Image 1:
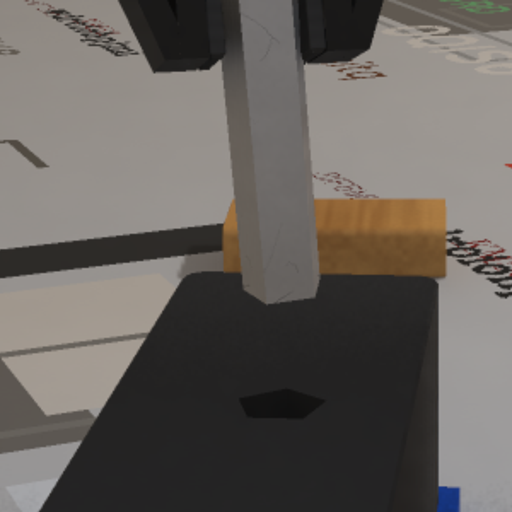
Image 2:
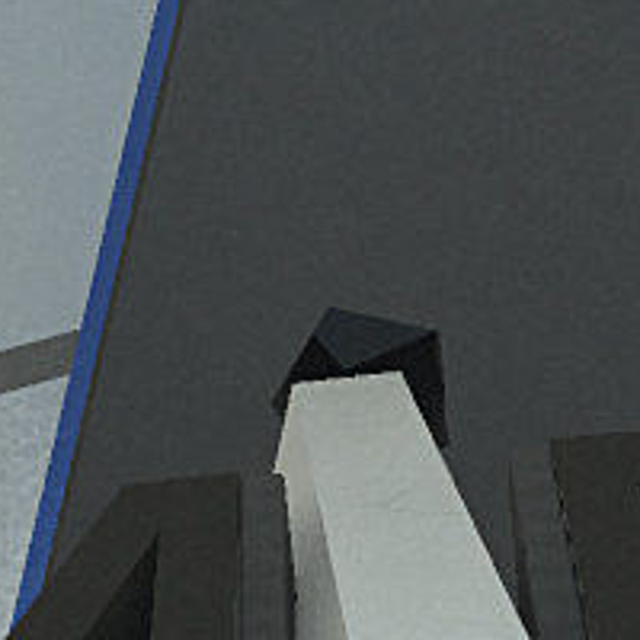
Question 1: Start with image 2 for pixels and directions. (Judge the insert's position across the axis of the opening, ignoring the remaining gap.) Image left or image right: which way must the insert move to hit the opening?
Image right
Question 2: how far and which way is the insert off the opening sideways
0.7 mm left
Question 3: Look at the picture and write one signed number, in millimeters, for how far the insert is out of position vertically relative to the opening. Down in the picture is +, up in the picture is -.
-0.8 mm
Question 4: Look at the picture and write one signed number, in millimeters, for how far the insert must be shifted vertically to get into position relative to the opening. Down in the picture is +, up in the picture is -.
+0.8 mm
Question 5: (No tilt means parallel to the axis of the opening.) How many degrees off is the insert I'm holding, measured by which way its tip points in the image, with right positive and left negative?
-3.4°
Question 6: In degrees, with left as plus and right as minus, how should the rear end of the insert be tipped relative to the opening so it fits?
+3.4°
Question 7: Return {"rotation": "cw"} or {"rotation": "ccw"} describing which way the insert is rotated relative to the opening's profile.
{"rotation": "ccw"}
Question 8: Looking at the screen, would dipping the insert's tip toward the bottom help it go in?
No
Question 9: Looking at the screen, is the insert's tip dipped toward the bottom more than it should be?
Yes
